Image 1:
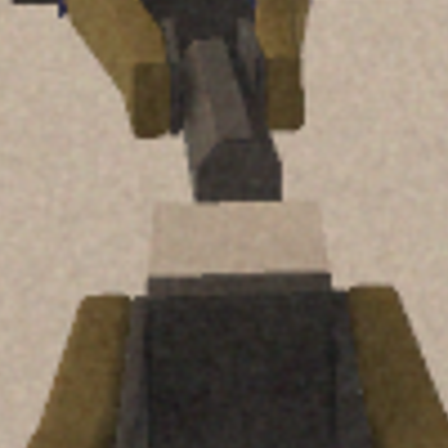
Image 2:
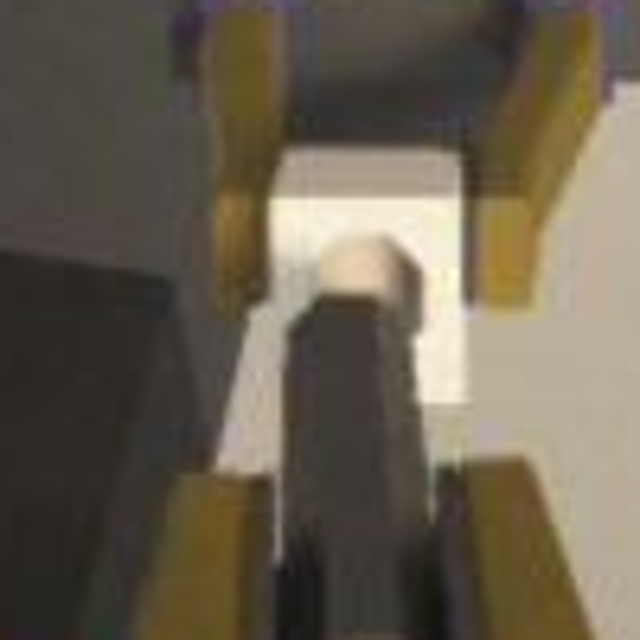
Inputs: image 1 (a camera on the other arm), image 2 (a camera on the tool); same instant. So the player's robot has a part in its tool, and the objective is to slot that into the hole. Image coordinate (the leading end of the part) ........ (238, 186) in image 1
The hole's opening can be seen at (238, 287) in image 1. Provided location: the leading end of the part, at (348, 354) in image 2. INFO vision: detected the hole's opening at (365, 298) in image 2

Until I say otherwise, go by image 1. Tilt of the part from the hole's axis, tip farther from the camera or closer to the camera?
Closer
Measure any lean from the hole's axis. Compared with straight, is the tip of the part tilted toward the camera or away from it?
The tip is tilted 4.5° toward the camera.
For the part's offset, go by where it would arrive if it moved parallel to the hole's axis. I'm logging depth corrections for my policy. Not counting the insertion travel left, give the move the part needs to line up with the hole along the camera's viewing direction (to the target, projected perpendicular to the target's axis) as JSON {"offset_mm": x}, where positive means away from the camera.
{"offset_mm": 3}
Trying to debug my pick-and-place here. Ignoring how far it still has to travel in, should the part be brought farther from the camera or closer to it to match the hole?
Farther
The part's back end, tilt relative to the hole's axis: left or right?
Left
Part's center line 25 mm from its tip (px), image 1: (224, 132)
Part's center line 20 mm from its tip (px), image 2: (352, 456)
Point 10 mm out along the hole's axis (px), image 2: (360, 332)
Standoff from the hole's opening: 23 mm
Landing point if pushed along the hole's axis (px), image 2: (361, 273)
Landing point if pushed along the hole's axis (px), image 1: (241, 266)
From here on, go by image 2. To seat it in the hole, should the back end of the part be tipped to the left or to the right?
left
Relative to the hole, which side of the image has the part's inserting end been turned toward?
Left
